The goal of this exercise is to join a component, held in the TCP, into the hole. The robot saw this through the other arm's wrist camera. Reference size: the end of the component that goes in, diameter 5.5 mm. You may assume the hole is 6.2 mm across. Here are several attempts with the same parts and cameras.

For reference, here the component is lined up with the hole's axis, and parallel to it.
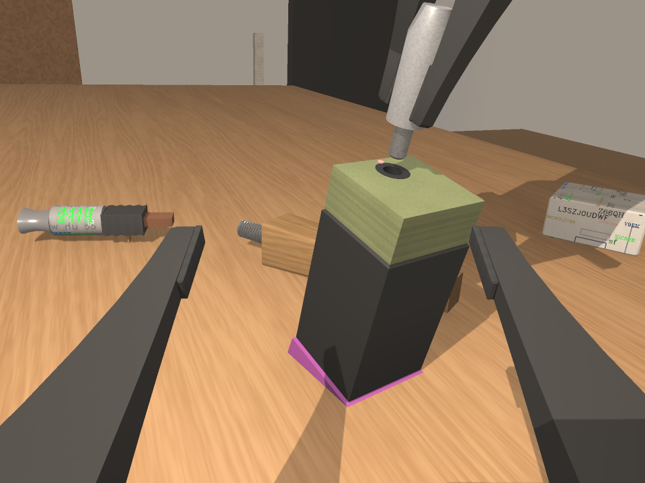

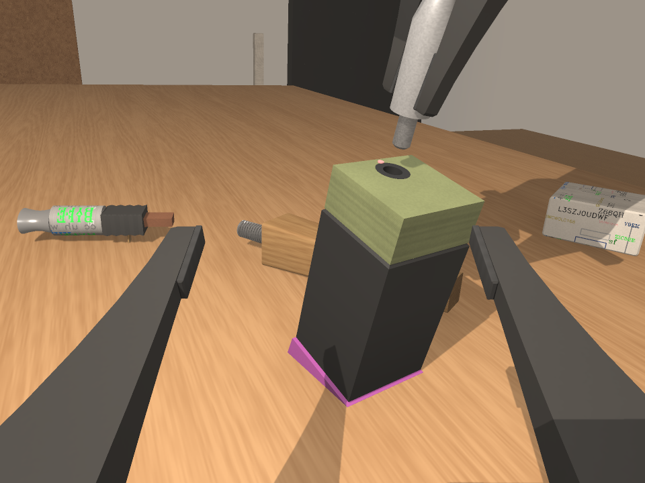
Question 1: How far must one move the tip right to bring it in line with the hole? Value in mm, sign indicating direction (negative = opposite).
-0.3

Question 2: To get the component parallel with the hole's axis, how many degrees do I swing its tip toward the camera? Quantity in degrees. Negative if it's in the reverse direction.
0

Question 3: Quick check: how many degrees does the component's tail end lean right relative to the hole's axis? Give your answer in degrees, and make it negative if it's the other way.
0

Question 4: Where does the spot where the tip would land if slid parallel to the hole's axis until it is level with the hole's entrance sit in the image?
(394, 169)

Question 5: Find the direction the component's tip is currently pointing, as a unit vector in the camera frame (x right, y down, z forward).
[-0.17, 0.83, 0.53]

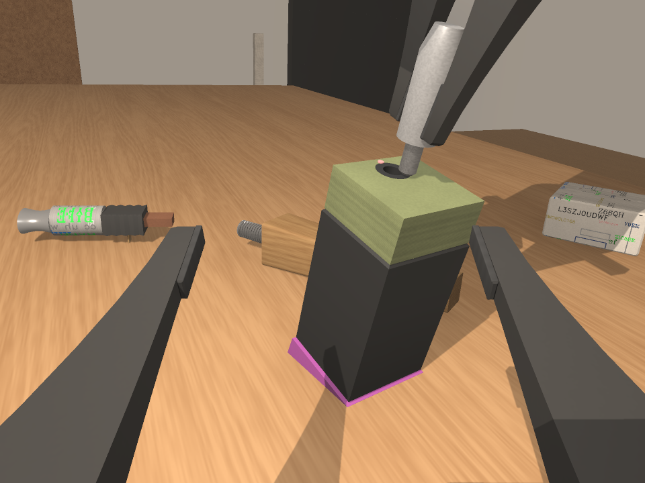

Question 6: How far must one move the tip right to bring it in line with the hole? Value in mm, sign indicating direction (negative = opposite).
-4.2

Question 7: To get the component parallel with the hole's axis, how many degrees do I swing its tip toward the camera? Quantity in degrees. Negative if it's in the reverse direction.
0

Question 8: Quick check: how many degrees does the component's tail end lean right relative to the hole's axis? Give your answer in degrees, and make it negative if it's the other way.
0

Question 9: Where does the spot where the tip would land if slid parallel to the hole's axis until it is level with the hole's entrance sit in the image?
(405, 175)

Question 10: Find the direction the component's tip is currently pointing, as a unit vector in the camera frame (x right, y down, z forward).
[-0.17, 0.83, 0.53]

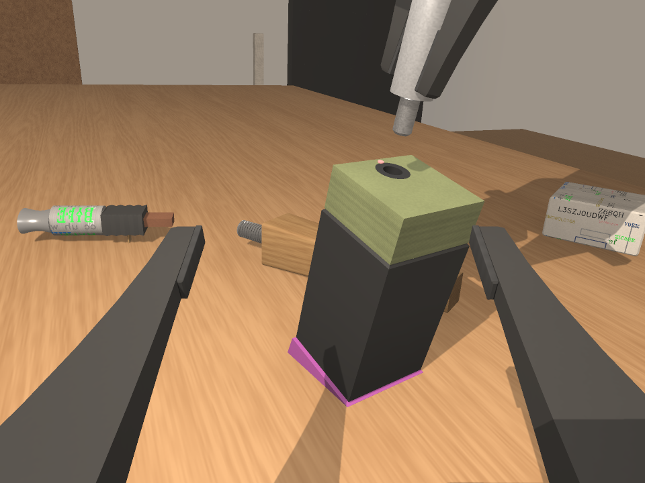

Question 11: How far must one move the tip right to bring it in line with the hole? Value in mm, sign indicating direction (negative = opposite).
0.5

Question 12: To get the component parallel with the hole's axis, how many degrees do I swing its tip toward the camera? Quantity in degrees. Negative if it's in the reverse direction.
-5

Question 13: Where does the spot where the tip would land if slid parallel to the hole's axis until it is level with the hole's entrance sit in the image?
(389, 177)

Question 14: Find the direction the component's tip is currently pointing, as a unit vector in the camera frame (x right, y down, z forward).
[-0.19, 0.87, 0.46]

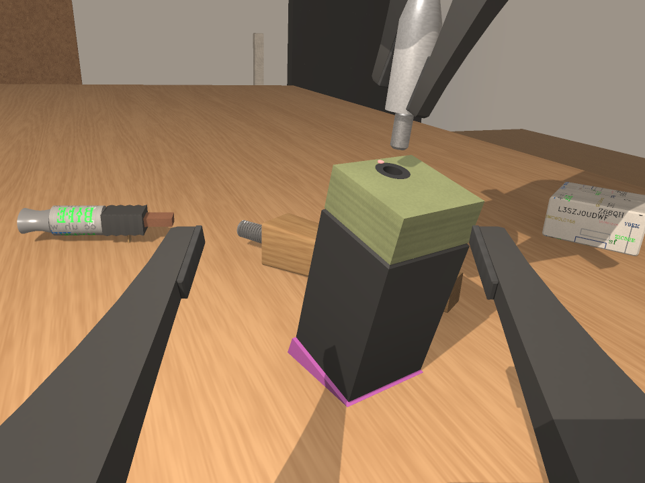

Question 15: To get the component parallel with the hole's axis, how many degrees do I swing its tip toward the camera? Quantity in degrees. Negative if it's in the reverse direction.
-10

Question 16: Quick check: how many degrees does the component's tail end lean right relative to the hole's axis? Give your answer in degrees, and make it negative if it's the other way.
-5

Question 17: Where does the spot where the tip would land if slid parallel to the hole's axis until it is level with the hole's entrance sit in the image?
(393, 168)

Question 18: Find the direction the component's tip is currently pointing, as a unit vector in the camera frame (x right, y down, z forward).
[-0.12, 0.93, 0.36]

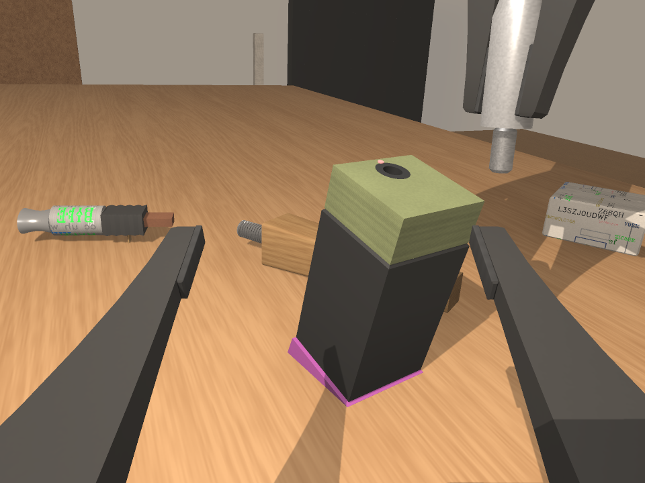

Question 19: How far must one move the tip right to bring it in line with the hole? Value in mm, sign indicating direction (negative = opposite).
-27.6

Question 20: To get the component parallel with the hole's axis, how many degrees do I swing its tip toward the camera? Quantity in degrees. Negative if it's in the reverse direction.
-13

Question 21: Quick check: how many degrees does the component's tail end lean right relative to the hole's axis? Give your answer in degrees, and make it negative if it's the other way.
-13

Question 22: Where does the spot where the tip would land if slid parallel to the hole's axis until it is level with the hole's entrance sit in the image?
(477, 228)

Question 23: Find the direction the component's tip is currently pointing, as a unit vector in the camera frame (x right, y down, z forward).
[-0.03, 0.96, 0.28]

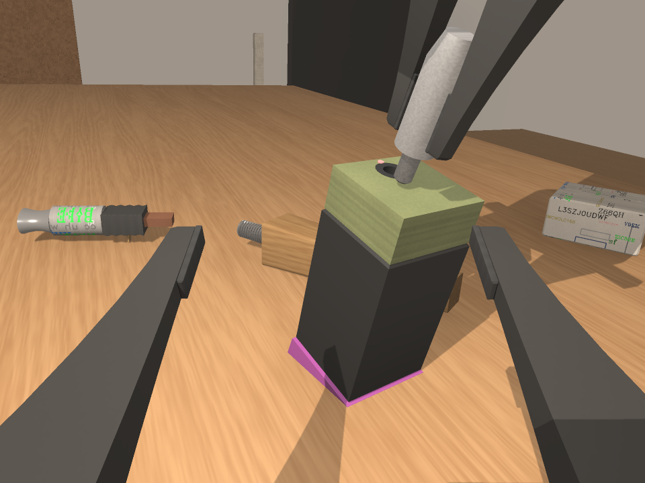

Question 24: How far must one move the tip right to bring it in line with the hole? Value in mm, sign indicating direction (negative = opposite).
-3.4

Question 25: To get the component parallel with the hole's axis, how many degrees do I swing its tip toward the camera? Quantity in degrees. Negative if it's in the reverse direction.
8

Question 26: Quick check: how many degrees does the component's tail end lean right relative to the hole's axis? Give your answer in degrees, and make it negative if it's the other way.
5

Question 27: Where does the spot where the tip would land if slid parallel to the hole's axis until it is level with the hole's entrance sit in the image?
(400, 186)

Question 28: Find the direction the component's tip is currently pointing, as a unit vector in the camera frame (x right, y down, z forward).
[-0.23, 0.73, 0.65]

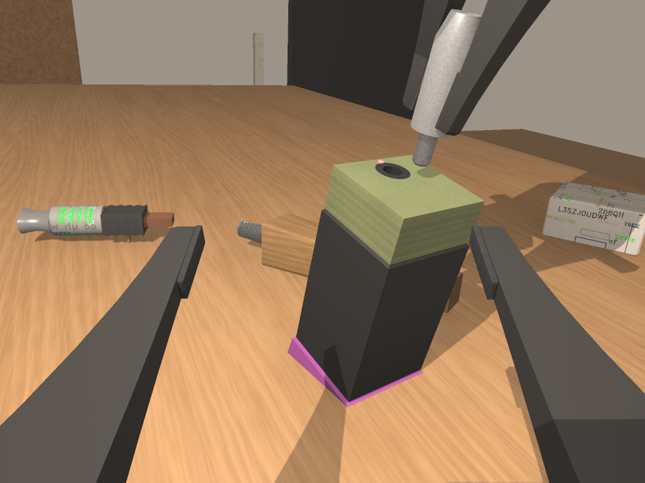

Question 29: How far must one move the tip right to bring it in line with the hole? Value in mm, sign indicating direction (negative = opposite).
-7.4

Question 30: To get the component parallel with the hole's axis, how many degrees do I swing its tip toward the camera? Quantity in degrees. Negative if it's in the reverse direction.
0

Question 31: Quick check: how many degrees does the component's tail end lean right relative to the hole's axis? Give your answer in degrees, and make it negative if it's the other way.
0

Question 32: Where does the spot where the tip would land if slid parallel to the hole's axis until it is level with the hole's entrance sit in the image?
(416, 177)

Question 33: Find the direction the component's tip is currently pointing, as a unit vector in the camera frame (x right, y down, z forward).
[-0.17, 0.83, 0.53]
